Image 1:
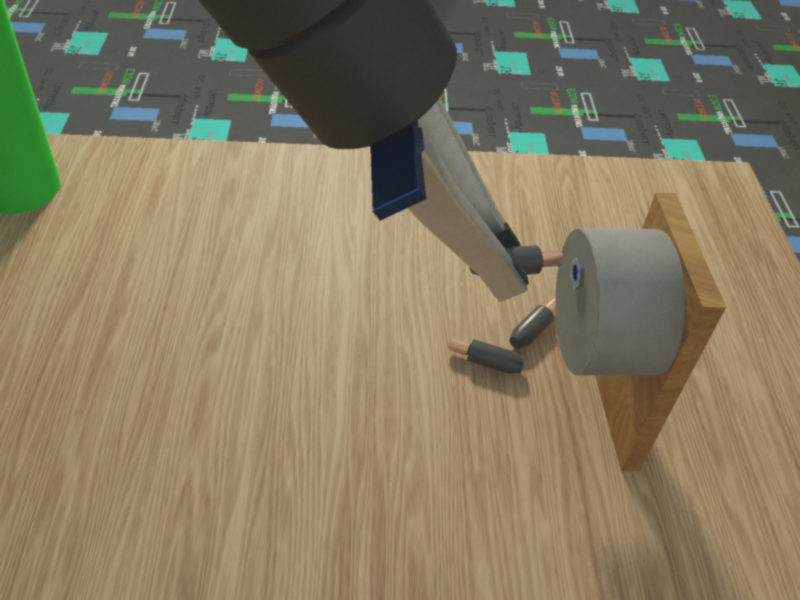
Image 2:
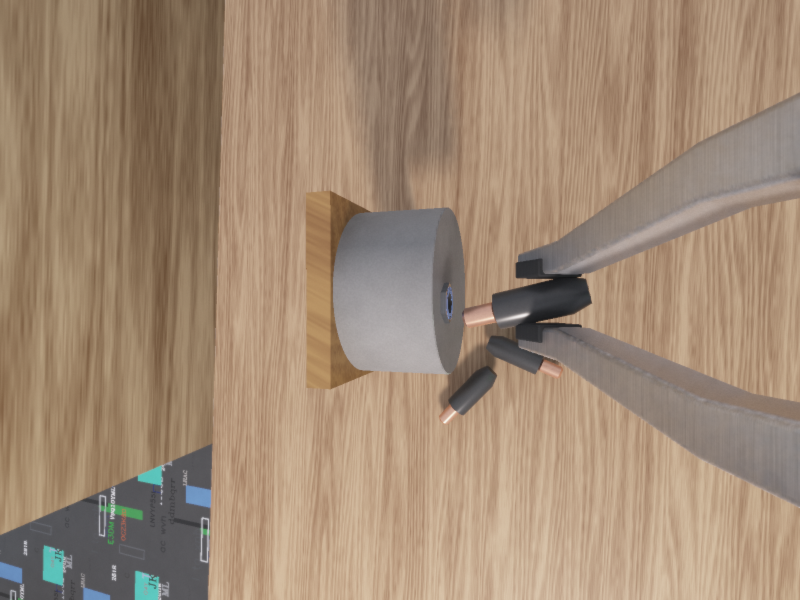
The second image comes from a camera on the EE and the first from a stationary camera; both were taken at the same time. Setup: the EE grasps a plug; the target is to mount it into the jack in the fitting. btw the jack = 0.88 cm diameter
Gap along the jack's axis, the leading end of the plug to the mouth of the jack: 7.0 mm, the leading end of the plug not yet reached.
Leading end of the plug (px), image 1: (560, 257)
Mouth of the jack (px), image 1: (575, 272)
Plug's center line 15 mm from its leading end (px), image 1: (534, 259)
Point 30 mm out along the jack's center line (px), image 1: (516, 272)
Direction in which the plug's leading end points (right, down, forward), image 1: [0.95, -0.08, 0.31]
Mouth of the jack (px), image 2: (449, 303)
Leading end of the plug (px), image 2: (464, 318)
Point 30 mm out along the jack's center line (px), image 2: (522, 302)
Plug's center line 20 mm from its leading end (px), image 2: (512, 308)
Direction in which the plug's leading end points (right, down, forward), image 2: [-0.89, 0.22, 0.40]
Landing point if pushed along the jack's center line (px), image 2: (447, 318)
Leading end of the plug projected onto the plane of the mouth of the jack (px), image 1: (574, 257)
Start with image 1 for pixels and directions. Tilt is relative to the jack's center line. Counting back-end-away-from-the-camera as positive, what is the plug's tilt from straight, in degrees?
-14.0 degrees
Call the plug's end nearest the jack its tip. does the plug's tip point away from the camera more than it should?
yes
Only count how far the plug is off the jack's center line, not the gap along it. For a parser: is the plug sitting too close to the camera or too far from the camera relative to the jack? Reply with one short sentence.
It is too far from the camera.
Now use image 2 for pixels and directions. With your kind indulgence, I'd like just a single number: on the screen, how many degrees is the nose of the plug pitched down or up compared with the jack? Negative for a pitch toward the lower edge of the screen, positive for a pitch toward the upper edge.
-12.8°
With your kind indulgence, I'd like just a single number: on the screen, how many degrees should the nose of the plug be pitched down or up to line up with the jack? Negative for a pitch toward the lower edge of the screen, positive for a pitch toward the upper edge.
+12.8°
